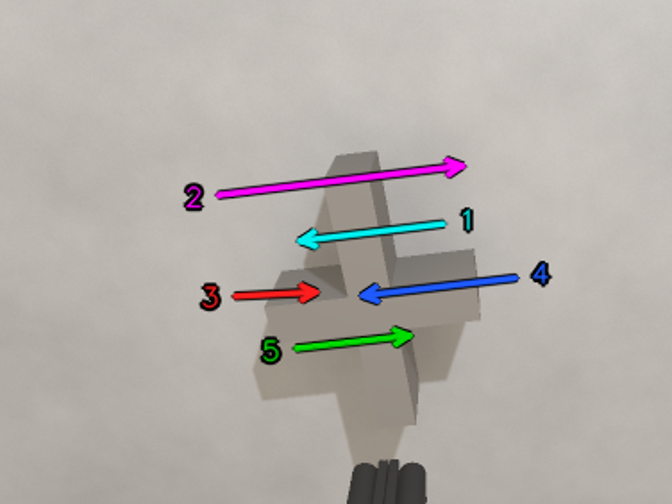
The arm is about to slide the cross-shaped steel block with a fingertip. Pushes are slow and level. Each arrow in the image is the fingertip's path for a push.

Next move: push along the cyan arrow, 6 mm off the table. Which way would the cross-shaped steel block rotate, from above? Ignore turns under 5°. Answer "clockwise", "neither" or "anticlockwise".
anticlockwise
